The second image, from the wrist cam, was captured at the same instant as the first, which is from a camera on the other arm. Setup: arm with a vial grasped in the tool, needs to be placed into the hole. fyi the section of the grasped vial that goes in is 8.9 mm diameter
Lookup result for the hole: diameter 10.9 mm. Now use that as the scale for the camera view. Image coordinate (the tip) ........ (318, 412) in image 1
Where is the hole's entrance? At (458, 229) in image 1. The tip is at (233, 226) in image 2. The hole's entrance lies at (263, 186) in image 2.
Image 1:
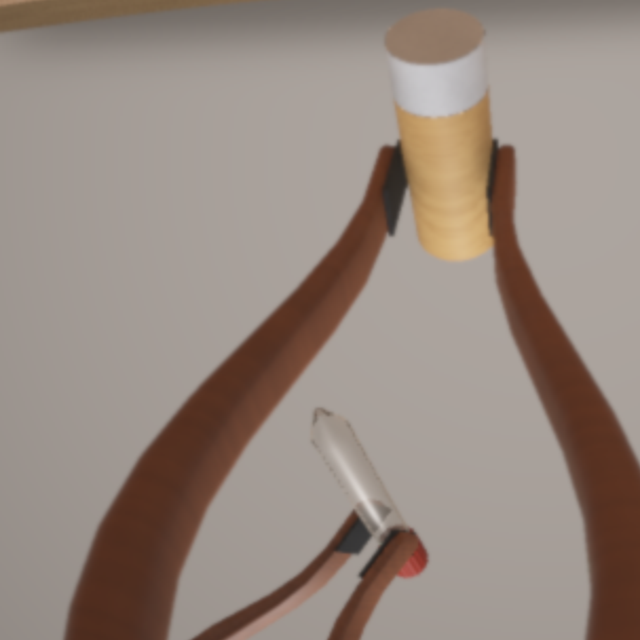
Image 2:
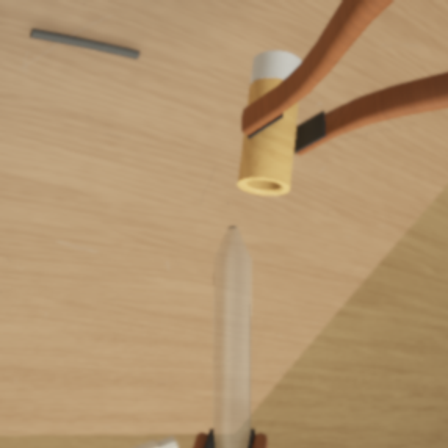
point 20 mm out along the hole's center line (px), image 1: (467, 294)
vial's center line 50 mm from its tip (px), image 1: (383, 519)
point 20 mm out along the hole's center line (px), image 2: (257, 248)
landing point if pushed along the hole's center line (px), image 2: (243, 134)
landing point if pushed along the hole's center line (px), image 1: (288, 340)
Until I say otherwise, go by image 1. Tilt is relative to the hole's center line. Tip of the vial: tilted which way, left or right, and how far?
5° to the left
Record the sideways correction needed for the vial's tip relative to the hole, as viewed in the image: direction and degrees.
Right, 5°
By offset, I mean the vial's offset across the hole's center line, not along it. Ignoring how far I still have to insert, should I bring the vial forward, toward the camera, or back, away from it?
I should bring it back.
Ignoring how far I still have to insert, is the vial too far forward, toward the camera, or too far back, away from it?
It's too far forward.
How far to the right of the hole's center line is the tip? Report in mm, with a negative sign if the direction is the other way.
-36.0
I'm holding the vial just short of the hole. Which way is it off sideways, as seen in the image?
Left.
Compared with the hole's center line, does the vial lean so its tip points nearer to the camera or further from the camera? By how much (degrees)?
further, 3 deg
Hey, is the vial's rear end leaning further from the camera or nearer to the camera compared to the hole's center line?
nearer
